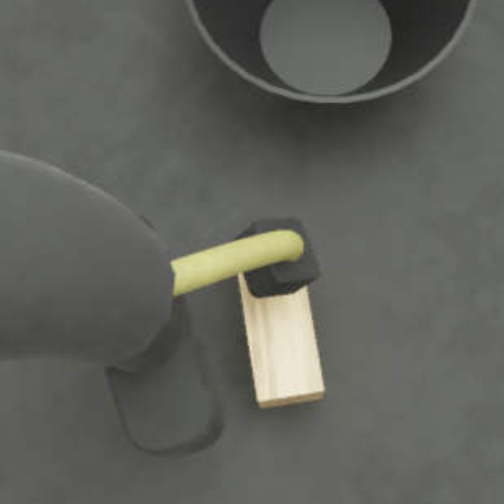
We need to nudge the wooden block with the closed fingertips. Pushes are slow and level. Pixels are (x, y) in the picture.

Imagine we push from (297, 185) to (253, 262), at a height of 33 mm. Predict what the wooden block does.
It slides, and turns counterclockwise by about 15° (seen from above).

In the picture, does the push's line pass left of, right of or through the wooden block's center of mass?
Left of it

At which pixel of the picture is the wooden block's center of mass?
(278, 322)

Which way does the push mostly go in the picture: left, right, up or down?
down
